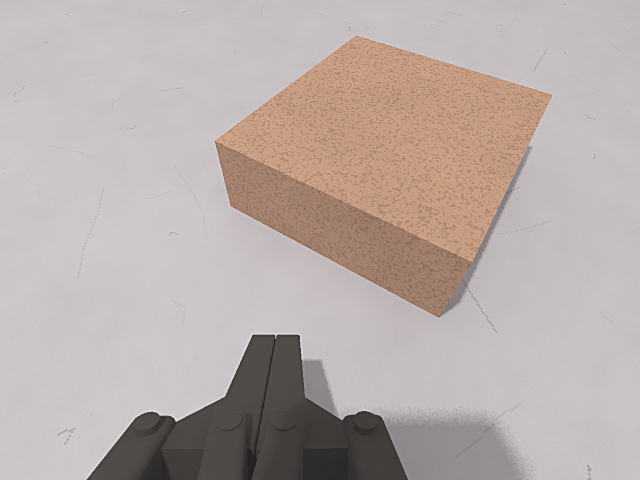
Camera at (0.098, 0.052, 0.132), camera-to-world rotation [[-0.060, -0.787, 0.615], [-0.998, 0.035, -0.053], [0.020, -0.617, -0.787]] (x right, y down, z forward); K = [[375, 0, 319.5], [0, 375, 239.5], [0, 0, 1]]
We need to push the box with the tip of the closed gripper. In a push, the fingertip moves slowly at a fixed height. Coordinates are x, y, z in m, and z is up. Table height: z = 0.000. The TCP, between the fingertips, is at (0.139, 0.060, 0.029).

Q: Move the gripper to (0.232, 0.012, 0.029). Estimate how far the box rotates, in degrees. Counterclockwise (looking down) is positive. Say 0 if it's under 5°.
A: 0

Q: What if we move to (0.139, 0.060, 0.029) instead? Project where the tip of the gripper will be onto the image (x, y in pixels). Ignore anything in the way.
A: (276, 350)
